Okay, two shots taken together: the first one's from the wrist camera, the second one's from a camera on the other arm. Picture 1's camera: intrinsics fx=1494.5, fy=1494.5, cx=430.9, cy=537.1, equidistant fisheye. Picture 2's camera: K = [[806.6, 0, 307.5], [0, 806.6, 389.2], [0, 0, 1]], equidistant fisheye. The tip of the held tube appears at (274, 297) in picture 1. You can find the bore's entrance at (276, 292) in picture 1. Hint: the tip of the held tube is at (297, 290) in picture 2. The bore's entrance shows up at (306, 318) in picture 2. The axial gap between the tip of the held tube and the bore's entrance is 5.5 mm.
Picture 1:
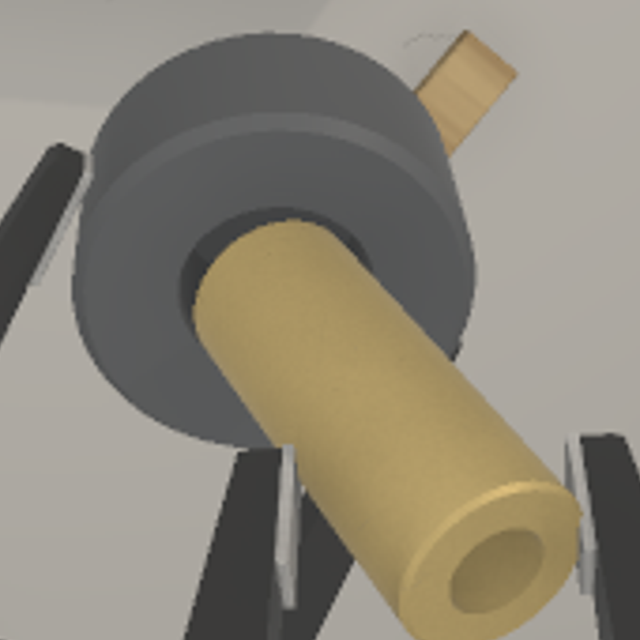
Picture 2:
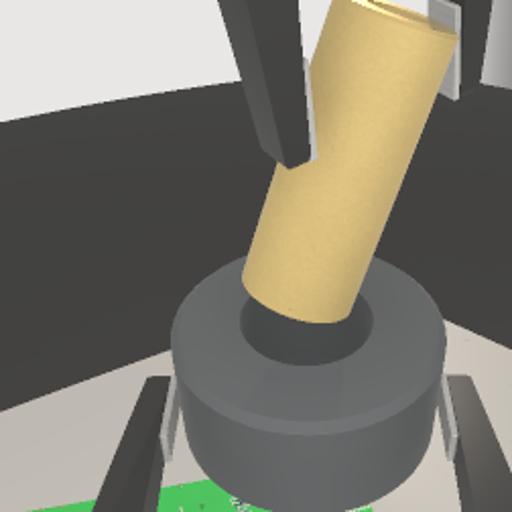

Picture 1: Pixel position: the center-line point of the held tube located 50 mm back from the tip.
(458, 524)
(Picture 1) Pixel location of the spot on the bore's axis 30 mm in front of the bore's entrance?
(288, 429)
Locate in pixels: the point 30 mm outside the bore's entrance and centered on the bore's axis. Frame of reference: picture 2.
(305, 193)
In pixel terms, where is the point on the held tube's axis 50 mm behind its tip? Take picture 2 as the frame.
(382, 54)
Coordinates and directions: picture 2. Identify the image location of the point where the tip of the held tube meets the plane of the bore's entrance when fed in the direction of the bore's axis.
(297, 311)
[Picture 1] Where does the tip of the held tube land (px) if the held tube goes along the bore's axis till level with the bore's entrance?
(273, 275)
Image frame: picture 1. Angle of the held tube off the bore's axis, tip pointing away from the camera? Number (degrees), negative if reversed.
0
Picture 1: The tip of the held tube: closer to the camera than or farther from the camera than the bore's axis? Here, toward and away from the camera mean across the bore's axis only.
Closer
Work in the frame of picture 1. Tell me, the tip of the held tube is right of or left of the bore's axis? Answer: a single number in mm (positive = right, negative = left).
-0.3
